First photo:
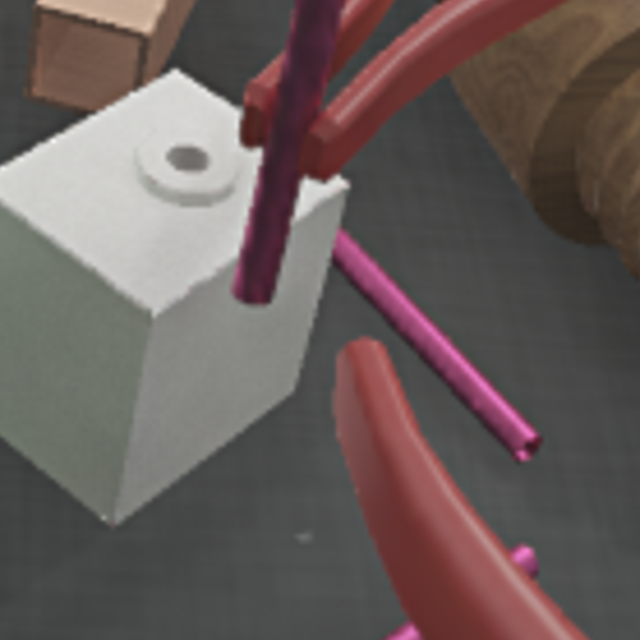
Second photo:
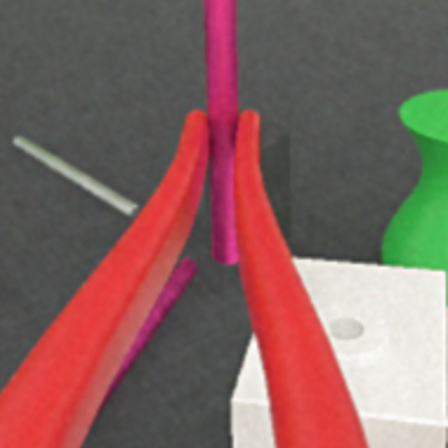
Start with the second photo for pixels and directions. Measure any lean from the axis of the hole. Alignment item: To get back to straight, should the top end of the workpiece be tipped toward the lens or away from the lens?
The top end should be tipped 2° away from the lens.

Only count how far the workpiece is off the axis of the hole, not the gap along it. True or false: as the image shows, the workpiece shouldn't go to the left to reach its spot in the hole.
True

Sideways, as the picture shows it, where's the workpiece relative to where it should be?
Too far left

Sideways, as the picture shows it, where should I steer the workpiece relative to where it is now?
Further right

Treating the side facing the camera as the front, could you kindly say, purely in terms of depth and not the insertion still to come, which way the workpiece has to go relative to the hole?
Toward the front
